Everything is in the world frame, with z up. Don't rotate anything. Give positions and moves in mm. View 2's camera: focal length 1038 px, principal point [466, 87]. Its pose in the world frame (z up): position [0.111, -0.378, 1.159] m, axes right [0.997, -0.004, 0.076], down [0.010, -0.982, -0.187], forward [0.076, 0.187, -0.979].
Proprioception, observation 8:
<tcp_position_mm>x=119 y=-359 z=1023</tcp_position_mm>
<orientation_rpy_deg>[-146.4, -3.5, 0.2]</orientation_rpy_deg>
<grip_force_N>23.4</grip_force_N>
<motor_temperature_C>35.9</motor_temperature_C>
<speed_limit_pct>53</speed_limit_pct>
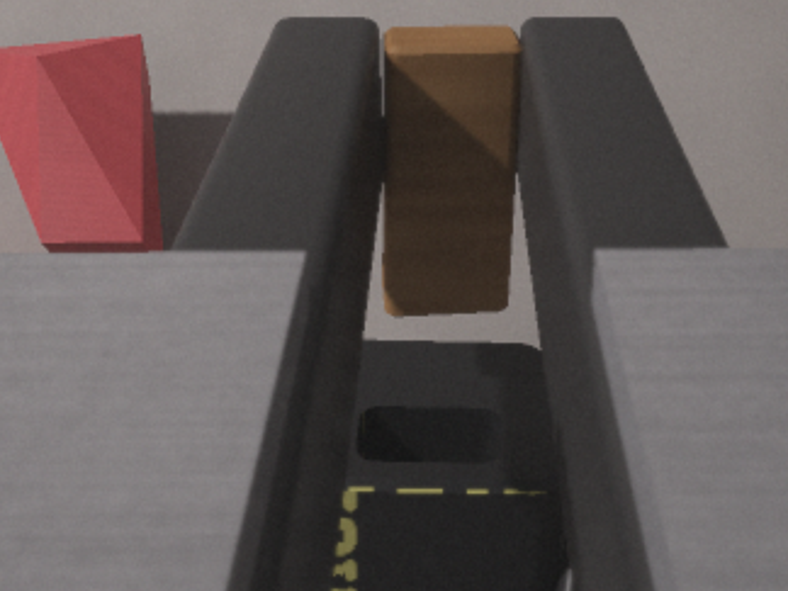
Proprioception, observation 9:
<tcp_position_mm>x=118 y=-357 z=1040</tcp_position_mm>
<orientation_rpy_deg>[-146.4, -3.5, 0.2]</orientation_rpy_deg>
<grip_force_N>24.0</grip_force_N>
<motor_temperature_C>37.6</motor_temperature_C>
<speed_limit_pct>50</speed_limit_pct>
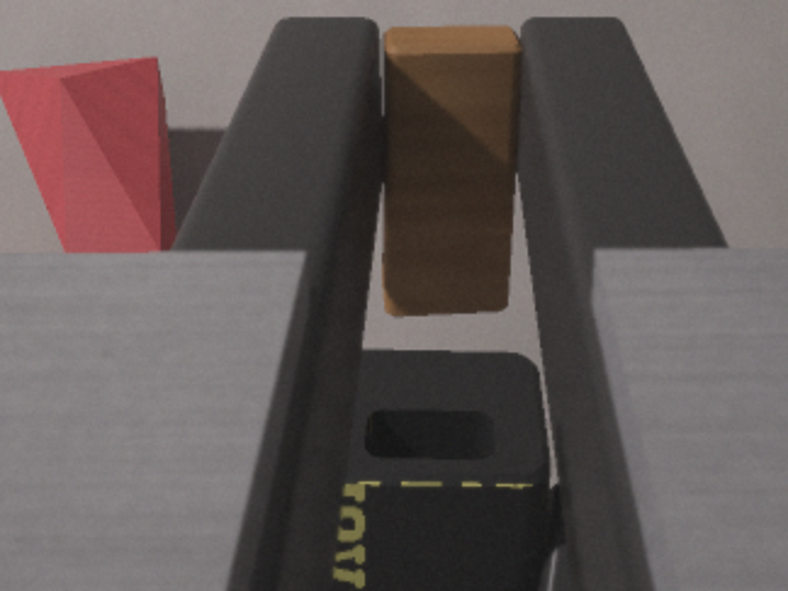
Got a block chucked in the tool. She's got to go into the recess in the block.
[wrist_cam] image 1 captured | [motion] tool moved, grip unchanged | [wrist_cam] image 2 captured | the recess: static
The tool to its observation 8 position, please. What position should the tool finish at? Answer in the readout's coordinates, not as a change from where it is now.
x=119 y=-359 z=1023
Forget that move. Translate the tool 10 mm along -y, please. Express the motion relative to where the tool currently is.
x=0 y=-10 z=0
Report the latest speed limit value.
50%
